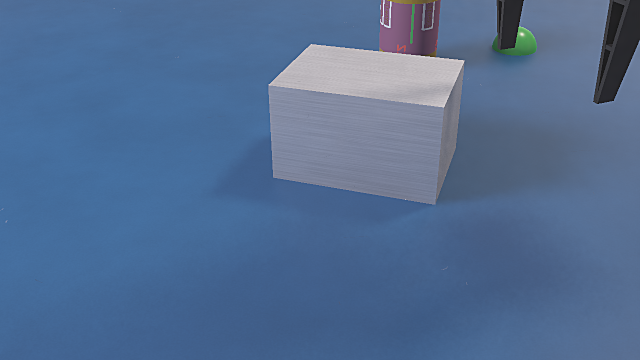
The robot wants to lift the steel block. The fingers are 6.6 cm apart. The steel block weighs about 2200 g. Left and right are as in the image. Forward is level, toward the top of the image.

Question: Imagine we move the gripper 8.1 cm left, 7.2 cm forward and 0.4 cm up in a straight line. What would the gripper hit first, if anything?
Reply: Nothing
